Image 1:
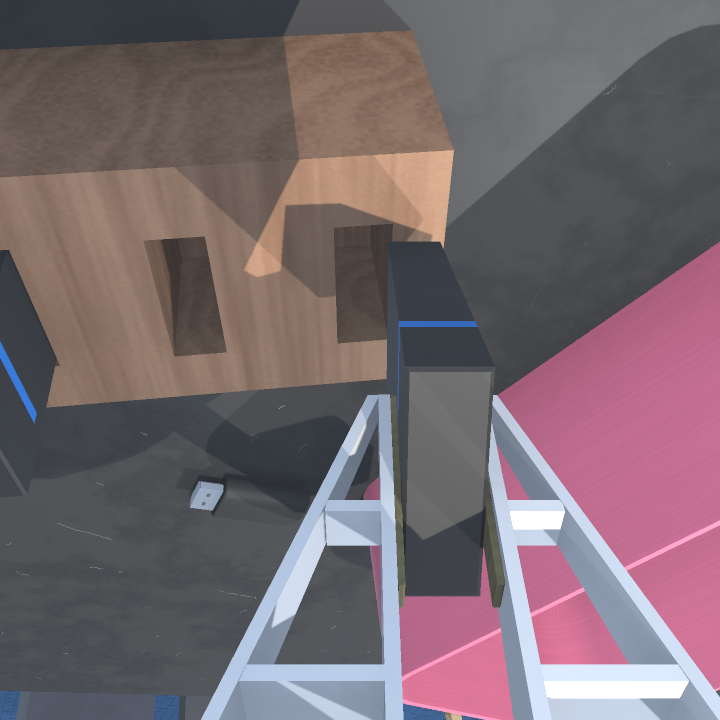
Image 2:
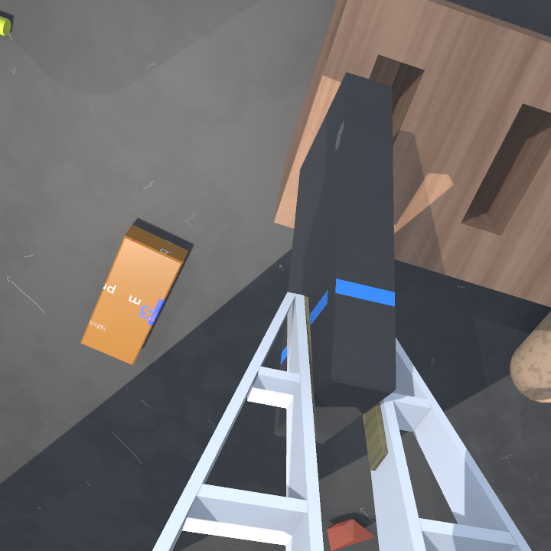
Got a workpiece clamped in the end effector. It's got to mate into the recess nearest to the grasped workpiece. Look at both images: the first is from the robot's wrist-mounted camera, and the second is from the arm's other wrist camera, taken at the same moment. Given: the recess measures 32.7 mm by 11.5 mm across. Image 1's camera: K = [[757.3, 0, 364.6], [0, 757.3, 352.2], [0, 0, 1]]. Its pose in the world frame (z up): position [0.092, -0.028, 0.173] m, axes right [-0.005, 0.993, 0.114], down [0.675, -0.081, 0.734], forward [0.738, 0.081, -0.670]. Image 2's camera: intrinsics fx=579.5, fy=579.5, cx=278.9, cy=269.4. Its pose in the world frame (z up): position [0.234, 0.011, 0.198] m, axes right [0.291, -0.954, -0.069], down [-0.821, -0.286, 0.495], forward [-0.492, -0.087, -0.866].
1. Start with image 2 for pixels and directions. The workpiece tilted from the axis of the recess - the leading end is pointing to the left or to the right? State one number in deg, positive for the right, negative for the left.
+8
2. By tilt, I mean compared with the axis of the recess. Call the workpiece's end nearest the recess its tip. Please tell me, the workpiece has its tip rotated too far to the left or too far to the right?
Too far to the right.
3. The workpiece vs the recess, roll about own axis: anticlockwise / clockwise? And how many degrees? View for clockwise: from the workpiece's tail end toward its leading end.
Clockwise, 1°
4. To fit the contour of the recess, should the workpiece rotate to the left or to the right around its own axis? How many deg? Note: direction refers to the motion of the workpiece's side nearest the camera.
Left, 1°
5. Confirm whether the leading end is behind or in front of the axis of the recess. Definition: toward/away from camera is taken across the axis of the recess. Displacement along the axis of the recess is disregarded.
In front
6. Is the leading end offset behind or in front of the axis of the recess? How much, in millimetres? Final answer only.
In front, 4.4 mm
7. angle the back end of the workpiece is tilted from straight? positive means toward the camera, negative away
-27°
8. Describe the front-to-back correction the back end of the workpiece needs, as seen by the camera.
Leaning toward the camera
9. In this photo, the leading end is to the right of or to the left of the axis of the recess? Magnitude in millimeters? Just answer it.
Left, 7.7 mm
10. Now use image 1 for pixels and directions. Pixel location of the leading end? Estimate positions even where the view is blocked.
(412, 317)
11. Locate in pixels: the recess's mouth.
(363, 288)
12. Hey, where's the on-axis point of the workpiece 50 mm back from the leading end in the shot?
(433, 427)
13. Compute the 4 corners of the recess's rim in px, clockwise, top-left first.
(333, 227), (392, 223), (388, 339), (337, 343)
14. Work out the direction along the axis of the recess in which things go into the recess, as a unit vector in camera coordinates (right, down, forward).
[-0.11, -0.73, 0.67]
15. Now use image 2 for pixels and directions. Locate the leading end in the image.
(341, 130)
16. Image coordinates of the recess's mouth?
(375, 129)
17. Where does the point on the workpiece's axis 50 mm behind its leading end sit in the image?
(331, 325)
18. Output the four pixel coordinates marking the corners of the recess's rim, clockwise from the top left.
(378, 54), (424, 70), (372, 195), (330, 181)
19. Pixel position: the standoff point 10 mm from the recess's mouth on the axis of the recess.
(378, 141)
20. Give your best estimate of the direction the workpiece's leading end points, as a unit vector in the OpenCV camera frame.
[0.09, -0.84, 0.53]
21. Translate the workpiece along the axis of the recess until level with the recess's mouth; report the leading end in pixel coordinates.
(340, 118)
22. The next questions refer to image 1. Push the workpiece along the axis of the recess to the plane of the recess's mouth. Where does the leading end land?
(404, 284)
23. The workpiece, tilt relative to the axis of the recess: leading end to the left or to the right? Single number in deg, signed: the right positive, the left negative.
+2
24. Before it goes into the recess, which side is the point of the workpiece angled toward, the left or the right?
It's angled toward the right.
